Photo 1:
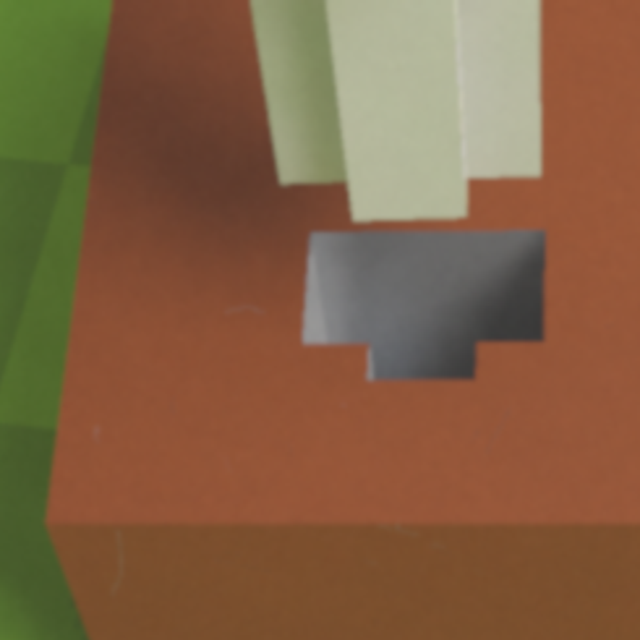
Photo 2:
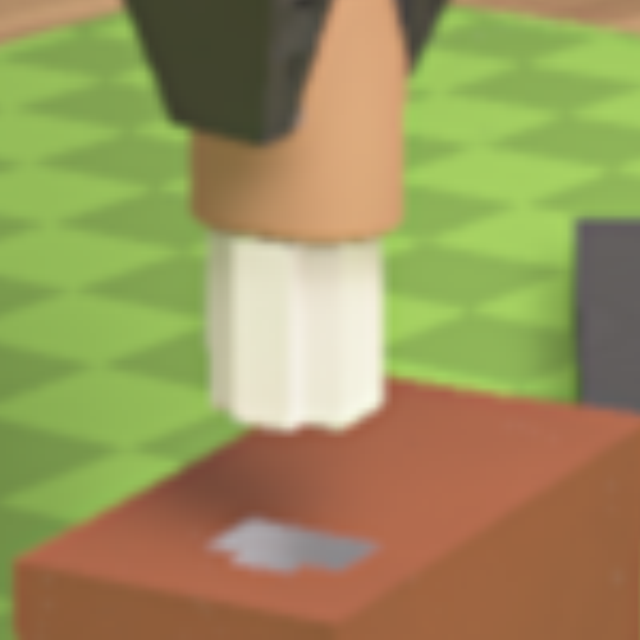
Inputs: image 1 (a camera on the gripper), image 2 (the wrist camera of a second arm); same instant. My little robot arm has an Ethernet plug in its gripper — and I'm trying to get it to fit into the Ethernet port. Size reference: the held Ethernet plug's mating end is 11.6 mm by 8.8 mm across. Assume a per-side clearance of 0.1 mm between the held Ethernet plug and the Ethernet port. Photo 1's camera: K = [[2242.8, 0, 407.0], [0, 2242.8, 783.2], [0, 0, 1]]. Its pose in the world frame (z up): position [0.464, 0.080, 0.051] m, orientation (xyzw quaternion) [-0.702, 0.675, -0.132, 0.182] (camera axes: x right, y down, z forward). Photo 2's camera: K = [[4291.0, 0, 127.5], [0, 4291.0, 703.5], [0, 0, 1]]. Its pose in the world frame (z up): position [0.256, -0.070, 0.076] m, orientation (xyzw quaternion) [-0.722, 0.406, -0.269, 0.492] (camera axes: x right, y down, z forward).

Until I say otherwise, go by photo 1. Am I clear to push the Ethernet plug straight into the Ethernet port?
Yes. It's lined up and straight, so slide it straight in.
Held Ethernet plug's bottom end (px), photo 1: (411, 126)
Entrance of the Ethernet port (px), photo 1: (425, 286)
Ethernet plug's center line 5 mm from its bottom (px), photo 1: (404, 45)
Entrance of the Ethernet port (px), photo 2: (295, 545)
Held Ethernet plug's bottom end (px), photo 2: (295, 407)
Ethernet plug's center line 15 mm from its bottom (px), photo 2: (295, 221)
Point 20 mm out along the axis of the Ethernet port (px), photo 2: (295, 302)
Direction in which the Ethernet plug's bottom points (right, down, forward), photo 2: [0.01, 0.93, 0.37]
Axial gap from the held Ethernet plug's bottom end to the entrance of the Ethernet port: 11.4 mm
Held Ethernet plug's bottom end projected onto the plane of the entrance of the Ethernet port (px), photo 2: (294, 545)
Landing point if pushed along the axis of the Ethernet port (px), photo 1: (424, 286)
